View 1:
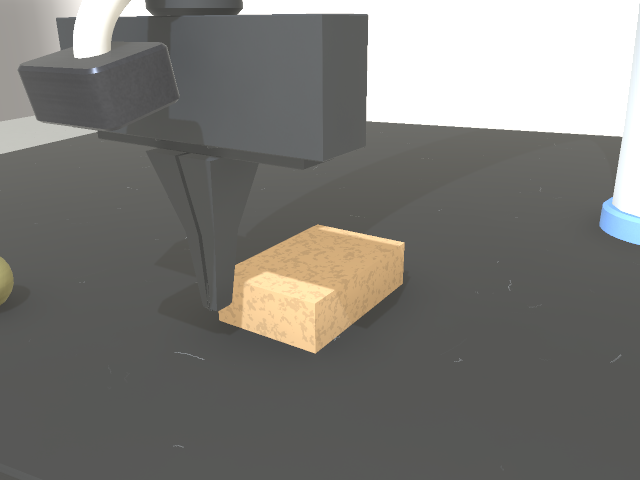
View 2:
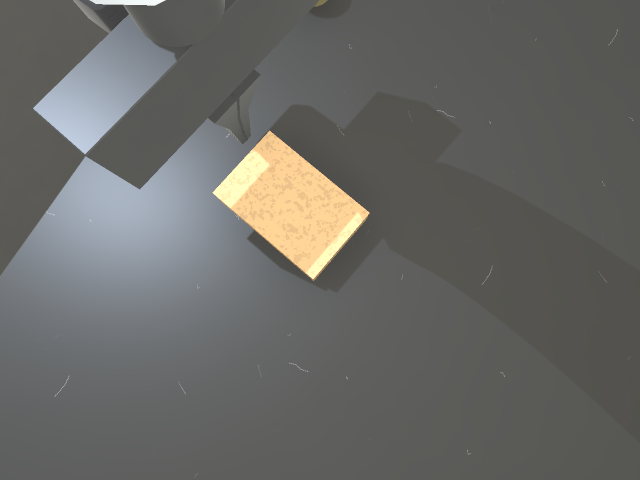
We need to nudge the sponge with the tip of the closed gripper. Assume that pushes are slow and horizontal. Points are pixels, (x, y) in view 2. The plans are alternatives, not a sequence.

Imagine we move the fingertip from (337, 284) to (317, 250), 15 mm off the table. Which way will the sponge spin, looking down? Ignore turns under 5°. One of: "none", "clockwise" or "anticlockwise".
none

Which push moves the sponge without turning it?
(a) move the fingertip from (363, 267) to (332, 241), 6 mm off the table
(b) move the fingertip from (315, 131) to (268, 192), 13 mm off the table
(a)

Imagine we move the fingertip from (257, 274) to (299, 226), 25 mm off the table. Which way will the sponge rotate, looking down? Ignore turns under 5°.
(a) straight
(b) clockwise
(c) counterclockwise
c

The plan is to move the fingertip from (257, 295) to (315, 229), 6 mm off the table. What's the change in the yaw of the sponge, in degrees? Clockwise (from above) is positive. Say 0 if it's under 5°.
-26

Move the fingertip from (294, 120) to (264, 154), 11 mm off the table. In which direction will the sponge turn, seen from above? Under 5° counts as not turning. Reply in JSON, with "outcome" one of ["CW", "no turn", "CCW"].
{"outcome": "CCW"}

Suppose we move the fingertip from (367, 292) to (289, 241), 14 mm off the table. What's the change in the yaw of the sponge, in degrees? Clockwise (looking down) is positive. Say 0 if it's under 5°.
15
